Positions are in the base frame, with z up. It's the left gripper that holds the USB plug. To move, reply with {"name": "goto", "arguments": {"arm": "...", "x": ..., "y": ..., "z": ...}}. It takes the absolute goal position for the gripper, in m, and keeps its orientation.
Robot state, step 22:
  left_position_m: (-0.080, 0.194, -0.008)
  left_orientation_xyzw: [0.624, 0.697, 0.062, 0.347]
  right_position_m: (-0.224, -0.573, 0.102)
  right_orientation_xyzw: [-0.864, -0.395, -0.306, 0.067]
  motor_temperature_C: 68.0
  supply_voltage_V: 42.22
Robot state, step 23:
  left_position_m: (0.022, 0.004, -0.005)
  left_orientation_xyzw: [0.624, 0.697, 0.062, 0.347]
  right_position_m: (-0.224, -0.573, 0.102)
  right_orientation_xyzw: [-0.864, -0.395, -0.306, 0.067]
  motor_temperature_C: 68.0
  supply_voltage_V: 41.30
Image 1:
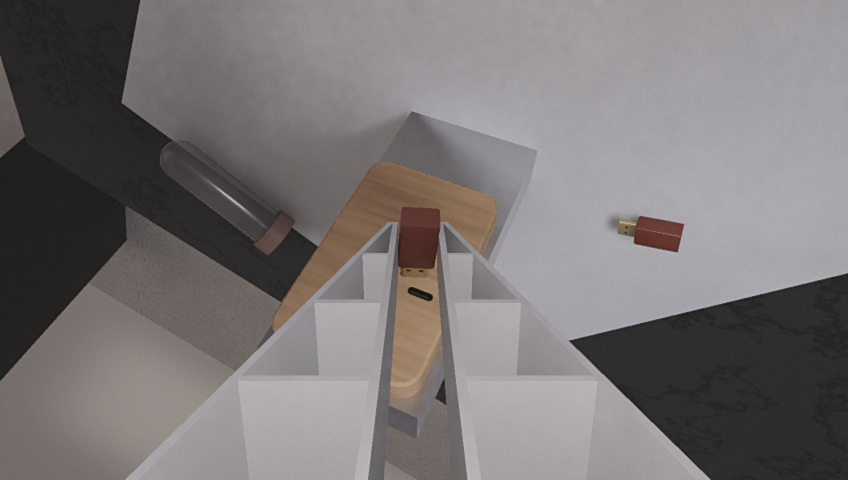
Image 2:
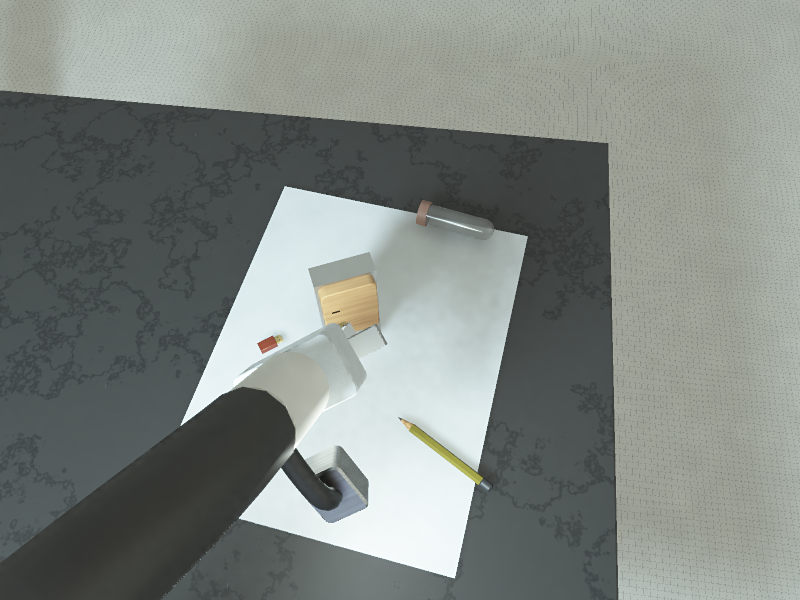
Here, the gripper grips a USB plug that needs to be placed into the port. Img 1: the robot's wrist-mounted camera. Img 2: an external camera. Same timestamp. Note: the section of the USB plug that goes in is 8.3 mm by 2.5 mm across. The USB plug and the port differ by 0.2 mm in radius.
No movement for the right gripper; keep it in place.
{"name": "goto", "arguments": {"arm": "right", "x": -0.224, "y": -0.573, "z": 0.102}}
